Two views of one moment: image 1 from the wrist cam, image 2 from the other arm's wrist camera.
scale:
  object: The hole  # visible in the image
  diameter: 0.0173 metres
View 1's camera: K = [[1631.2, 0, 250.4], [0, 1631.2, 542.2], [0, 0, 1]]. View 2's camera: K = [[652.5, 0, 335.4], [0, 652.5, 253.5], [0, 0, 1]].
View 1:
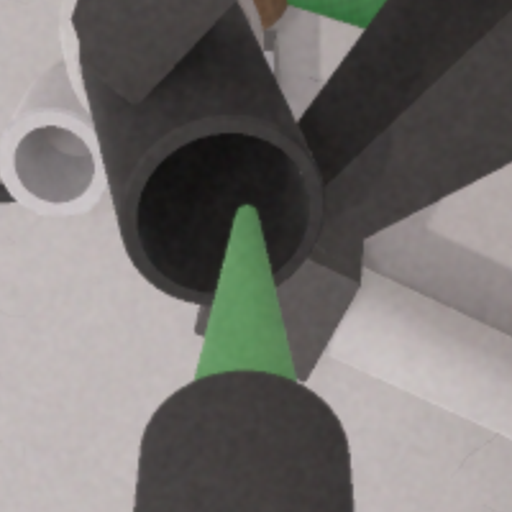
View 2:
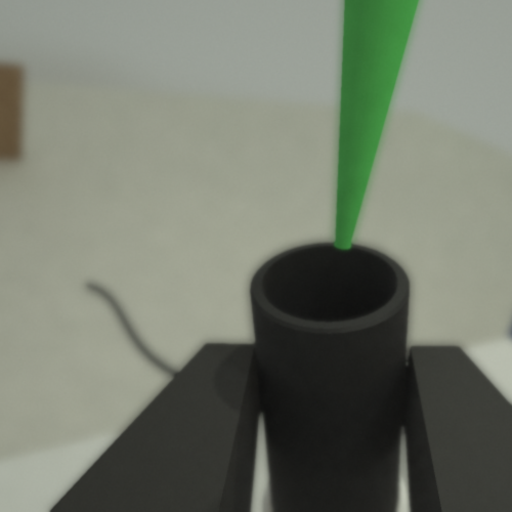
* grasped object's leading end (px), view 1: (246, 215)
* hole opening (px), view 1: (224, 215)
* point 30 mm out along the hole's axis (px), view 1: (282, 379)
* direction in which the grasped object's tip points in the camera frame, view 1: [0.00, -0.60, 0.80]
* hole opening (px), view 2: (329, 280)
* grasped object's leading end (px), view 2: (342, 245)
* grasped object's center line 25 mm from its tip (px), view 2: (377, 23)
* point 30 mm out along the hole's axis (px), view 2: (324, 40)
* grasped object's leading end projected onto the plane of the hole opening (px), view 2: (342, 295)
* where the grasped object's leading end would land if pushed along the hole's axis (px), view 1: (234, 181)
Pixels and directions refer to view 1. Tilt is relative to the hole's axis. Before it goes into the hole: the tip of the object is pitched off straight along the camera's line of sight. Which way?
Away from the lens
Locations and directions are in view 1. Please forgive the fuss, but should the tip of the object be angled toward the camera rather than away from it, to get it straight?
Yes
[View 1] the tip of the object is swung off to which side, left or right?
right
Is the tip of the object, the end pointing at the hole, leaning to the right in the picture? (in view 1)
Yes
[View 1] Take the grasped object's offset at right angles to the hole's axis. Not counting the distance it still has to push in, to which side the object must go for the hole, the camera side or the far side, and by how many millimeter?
To the far side, 3 mm.
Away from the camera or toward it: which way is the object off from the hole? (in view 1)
toward
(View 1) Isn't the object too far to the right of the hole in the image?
Yes
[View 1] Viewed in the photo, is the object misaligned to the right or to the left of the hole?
Right
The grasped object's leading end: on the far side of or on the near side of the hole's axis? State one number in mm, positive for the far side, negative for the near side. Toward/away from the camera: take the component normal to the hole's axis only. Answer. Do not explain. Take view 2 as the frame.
-3
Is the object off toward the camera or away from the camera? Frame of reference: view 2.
toward the camera
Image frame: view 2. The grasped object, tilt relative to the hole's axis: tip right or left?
left
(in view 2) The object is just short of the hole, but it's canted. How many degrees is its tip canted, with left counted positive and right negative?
+9°
